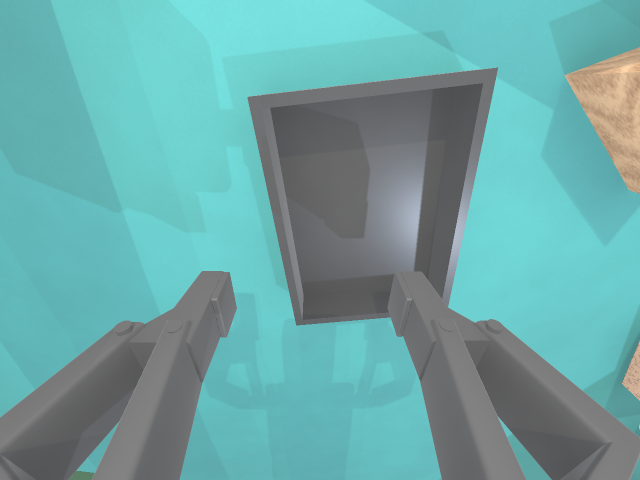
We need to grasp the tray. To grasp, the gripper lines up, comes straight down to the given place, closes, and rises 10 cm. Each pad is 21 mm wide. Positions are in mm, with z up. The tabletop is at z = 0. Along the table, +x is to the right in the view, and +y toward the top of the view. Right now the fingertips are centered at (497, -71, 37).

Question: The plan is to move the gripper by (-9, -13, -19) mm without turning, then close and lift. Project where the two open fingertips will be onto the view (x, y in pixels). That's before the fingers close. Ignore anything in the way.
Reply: (229, 284) and (359, 284)

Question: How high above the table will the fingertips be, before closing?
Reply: 18 mm

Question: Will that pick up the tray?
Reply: Yes.

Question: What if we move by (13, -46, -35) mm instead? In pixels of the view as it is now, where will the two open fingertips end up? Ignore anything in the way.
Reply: (281, 308) and (387, 308)

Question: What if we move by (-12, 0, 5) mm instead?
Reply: (201, 298) and (364, 298)
